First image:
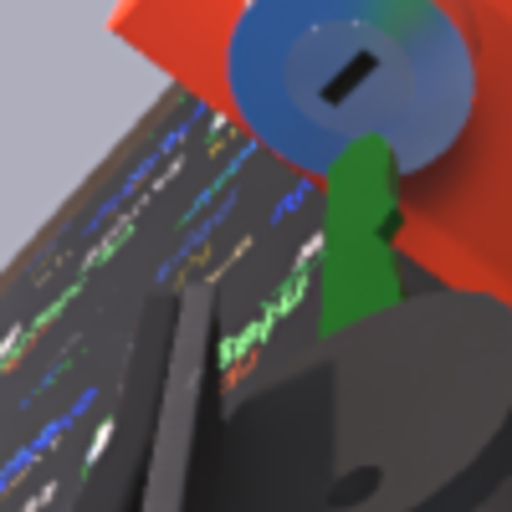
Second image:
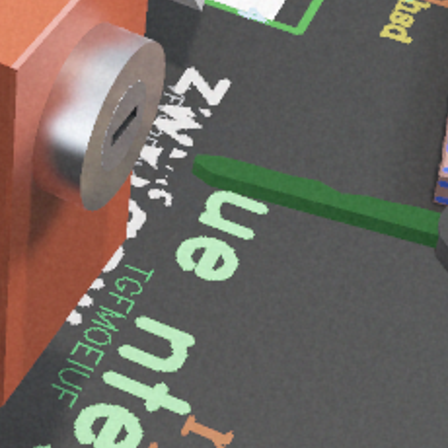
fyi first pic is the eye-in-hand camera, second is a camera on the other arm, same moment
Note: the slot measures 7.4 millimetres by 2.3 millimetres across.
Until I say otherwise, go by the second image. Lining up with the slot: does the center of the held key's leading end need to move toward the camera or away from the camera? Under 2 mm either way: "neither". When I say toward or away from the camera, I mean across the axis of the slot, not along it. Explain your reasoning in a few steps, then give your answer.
The second image: tip at x=194, y=163, slot at x=124, y=126
The first image: tip at x=366, y=144, slot at x=349, y=78
Let g be the gap along the axis, d the offset away from the second image's camera, and s the offset downward in the second image
s ≈ 1.0 mm
In the second image it looks 10.6 mm out along the axis: 0.95 g + 0.3 d = 10.6
In the first image it looks 3.3 mm across the axis (right is positive): 0.94 d + 0.33 s = 3.3
Solving: g = 10.2 mm, d = 3.2 mm
Final answer: Toward
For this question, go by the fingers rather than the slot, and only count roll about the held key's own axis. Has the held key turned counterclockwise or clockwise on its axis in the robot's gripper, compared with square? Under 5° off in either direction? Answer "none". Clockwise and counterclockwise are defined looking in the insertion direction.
Counterclockwise
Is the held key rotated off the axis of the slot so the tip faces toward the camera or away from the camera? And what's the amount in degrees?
Toward, 9°
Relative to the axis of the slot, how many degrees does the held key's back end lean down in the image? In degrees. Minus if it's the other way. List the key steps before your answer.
Tip at x=194, y=163
30 mm back along its center line: x=415, y=224
If it were straight, that would be at x=404, y=252
The difference has a component of 30.1 px up in the image
At about 7.78 px/mm, that's 30.1 / 7.78 = 3.9 mm
Its back end leans asin(3.9 / 30) = 7° that way, so its tip points down in the image
Final answer: -7
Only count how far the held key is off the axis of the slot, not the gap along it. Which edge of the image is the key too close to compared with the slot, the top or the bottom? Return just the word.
bottom
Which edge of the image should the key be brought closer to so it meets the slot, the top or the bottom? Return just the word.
top
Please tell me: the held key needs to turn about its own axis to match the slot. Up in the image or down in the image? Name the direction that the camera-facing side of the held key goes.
Down
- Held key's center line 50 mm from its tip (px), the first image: x=366, y=474
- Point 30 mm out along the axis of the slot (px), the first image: x=292, y=266
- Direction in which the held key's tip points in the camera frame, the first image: [0.00, -0.32, 0.95]
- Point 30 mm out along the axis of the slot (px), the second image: x=329, y=212
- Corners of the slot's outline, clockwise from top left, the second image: x=137, y=103, x=136, y=116, x=110, y=148, x=111, y=135
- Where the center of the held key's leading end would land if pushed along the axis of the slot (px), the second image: x=127, y=135
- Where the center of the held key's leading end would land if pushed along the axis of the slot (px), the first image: x=382, y=87
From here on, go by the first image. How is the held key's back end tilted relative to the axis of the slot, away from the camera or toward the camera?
Toward
